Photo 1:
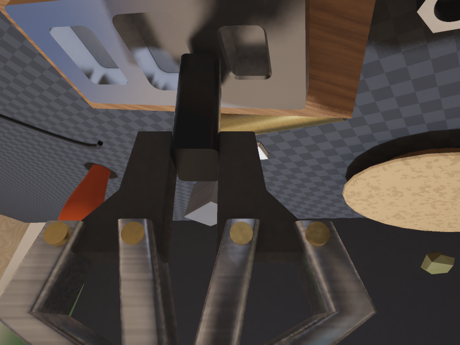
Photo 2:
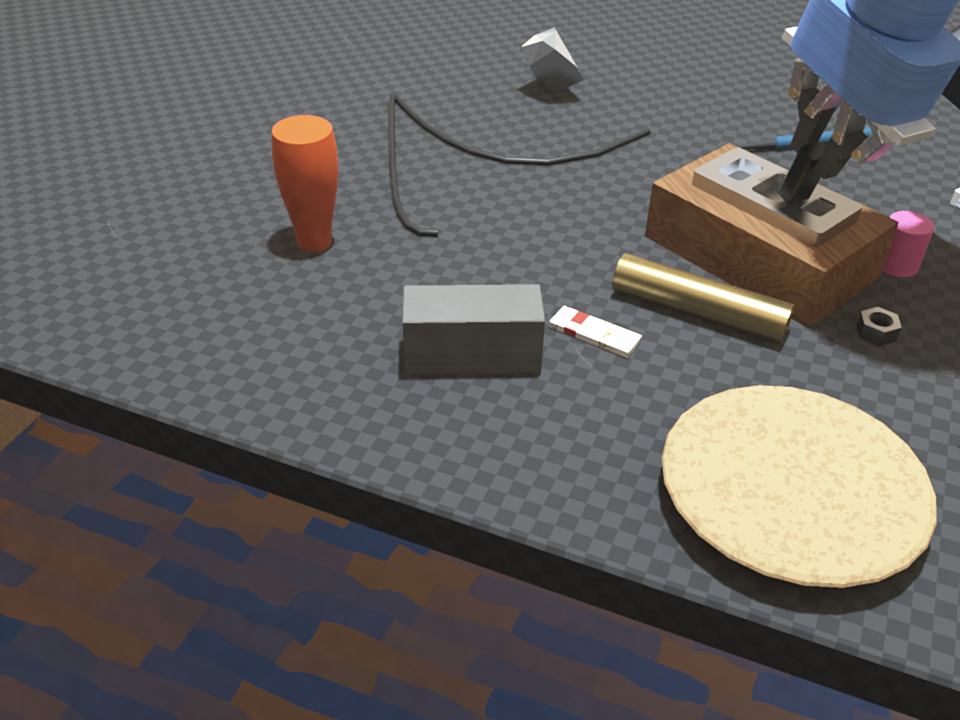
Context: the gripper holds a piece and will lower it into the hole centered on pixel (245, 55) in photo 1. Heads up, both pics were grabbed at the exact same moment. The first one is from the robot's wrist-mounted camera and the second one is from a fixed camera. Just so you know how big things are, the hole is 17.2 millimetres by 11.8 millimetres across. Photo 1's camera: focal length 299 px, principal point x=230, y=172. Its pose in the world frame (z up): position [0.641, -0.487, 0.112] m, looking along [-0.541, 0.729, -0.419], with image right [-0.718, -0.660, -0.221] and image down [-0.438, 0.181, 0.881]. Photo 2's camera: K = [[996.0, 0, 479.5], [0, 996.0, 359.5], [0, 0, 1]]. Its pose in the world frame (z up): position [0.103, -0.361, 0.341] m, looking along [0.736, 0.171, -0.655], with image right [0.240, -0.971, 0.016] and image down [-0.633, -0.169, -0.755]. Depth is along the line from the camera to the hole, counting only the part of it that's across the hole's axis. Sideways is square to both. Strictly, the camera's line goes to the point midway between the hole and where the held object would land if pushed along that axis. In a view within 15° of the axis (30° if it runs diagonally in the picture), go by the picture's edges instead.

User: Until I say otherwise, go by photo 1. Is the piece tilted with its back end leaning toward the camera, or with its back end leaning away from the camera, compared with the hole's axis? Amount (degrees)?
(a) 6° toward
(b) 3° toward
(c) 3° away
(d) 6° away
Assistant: a
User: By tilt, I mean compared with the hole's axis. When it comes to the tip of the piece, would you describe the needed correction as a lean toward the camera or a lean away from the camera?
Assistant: Toward
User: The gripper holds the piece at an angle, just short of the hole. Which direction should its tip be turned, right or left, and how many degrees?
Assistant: Right, 12 degrees
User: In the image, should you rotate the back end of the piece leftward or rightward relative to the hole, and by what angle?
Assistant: Leftward, 12°
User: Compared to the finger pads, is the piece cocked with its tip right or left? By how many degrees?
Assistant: 0°
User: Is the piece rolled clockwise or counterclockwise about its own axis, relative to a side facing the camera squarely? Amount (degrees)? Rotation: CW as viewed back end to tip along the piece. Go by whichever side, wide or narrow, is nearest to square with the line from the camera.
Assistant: counterclockwise, 7°
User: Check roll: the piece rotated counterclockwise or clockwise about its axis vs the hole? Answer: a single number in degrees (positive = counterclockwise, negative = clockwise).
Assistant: -13
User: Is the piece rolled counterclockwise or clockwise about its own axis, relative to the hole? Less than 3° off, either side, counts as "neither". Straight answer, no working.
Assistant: clockwise
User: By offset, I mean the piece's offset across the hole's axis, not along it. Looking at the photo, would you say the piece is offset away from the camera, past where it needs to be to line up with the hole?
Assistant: Yes
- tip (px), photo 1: x=202, y=76
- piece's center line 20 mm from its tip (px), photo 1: x=199, y=129
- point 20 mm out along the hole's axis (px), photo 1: x=229, y=112
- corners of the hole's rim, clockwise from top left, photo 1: x=218, y=29, x=262, y=26, x=270, y=77, x=232, y=77
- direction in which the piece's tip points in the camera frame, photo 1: [0.00, -0.88, 0.47]
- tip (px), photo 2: x=793, y=195
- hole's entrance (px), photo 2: x=819, y=206
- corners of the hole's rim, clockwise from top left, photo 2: x=801, y=207, x=818, y=196, x=837, y=205, x=819, y=216
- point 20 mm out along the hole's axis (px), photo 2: x=828, y=174
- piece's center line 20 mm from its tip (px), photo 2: x=808, y=167
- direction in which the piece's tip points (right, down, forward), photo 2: [-0.16, 0.62, 0.77]
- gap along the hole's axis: 3 mm
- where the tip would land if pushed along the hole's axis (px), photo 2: x=792, y=199
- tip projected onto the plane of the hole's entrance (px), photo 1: x=204, y=69
